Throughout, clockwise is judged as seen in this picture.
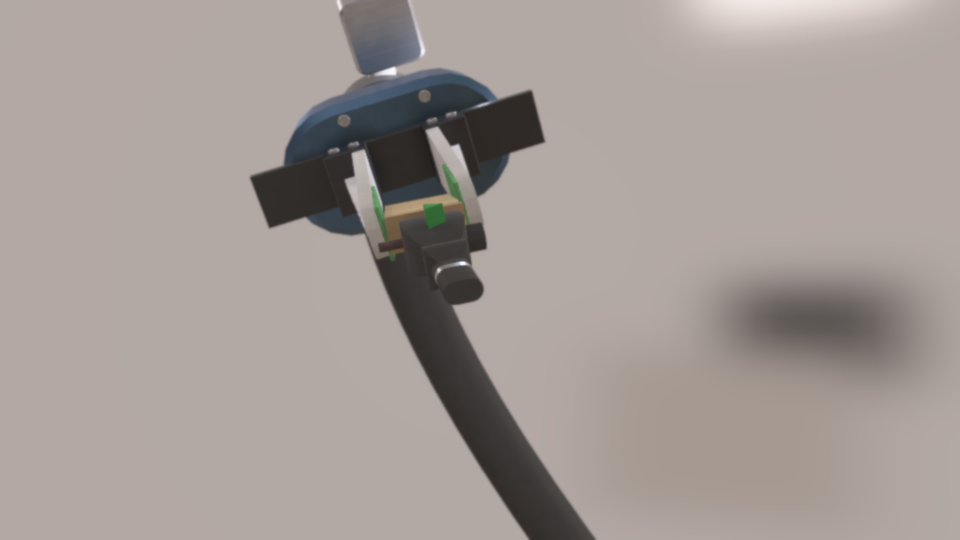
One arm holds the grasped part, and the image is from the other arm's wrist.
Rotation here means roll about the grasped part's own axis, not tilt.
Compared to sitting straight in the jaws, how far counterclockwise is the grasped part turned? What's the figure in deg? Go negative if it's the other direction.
-7
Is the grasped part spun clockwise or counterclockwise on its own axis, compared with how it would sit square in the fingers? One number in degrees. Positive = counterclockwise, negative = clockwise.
-7
